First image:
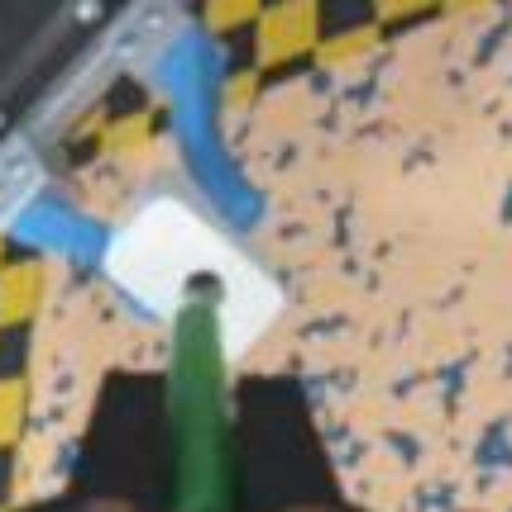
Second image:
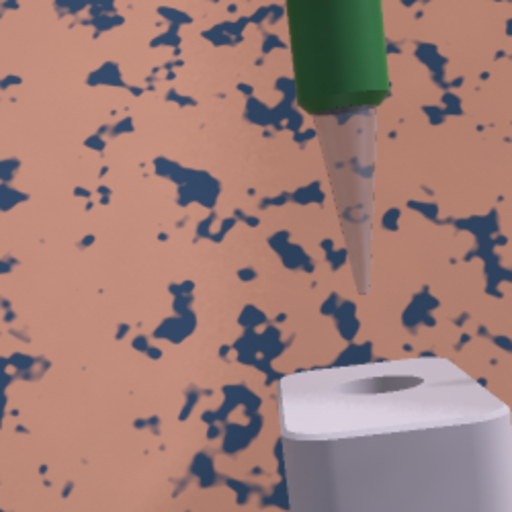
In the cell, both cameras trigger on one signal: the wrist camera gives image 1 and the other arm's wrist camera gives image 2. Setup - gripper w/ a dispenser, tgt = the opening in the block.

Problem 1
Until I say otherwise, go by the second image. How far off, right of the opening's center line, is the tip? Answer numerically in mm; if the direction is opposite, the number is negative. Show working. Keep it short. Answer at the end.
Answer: Tip at (363, 293), opening at (378, 384)
Gap along the axis ≈ 9.1 mm
Pushed straight in, it lands at (373, 391)
Its miss has a component of 5.4 px left
Scale that way ≈ 10.74 px/mm
Offset = 5.4 / 10.74 = 0.5 mm
Answer: -0.5
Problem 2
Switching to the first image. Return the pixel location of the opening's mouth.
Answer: (203, 291)
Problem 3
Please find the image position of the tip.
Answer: (195, 293)
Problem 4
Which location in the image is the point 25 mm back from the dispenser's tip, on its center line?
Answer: (196, 341)
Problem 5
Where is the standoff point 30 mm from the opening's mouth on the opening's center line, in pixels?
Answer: (206, 347)
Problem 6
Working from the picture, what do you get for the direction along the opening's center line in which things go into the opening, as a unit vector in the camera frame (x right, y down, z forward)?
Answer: [0.07, -0.28, 0.96]
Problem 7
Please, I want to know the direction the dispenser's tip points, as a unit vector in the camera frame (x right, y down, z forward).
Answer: [0.07, -0.28, 0.96]
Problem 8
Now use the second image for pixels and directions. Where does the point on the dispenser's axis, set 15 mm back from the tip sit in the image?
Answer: (346, 124)
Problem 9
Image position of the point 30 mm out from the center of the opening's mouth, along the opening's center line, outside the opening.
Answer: (345, 58)
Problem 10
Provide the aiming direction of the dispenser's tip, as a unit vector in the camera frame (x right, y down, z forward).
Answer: [0.13, 0.98, 0.17]
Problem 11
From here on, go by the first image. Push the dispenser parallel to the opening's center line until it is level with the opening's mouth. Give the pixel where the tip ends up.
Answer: (194, 278)
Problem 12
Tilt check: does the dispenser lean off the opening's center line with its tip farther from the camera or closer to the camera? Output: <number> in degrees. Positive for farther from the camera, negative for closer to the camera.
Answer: 0
